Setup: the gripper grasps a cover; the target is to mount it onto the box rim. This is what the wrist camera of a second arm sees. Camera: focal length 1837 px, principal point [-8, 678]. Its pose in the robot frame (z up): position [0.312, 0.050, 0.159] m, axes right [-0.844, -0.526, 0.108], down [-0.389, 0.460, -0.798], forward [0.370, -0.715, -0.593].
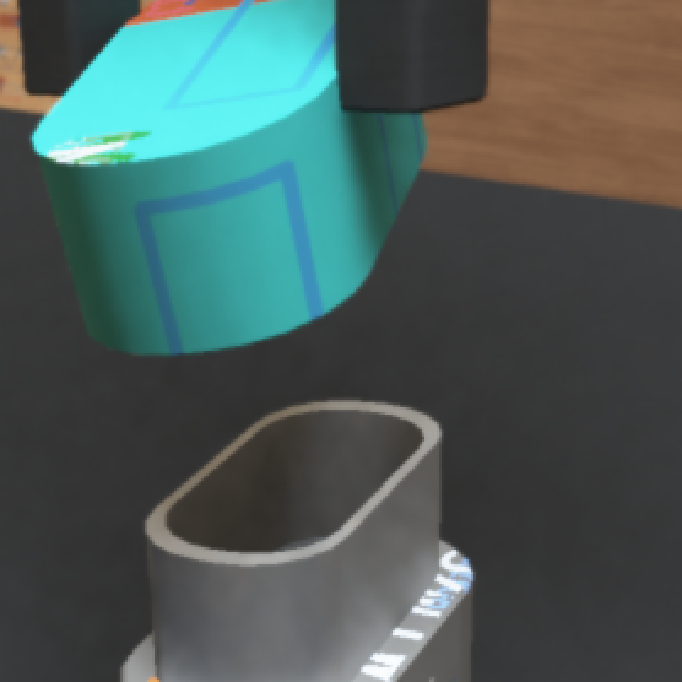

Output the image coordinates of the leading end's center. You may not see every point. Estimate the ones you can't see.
[261, 229]
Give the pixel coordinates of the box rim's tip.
[298, 475]
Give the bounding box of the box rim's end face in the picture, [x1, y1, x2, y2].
[146, 401, 438, 564]
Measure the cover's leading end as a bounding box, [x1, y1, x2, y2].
[86, 123, 427, 357]
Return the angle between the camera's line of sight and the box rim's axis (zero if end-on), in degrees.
67 degrees
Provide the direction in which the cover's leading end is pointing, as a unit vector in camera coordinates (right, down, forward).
[0.28, 0.79, 0.55]
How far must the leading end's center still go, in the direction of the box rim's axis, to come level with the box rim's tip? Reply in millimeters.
30 mm
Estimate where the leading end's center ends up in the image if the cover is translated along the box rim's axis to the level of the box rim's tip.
[270, 502]
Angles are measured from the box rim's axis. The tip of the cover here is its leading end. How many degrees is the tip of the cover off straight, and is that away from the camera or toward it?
7°, away from the camera
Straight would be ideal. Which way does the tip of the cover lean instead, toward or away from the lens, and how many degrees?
Away from the lens, 7°
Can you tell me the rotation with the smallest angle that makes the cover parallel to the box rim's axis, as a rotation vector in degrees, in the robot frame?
[10, -6, -2]
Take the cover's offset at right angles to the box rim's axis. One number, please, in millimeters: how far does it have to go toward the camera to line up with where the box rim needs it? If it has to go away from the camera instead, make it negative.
-7 mm
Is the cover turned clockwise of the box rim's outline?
No.
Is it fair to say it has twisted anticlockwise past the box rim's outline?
Yes
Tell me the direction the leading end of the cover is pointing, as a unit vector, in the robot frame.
[-0.34, -0.17, -0.92]
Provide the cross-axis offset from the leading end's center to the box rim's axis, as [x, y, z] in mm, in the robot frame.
[0.1, -7.6, 0.0]
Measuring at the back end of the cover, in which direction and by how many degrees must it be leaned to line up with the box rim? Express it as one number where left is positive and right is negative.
-10°
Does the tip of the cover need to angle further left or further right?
Further left
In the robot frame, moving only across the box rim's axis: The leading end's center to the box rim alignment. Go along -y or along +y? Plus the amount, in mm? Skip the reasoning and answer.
-y, 8 mm
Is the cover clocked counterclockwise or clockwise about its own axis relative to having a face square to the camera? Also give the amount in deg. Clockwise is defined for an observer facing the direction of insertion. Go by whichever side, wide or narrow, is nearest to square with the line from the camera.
Clockwise, 20 degrees
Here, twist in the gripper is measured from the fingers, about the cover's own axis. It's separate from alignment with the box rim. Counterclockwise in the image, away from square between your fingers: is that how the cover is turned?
Yes
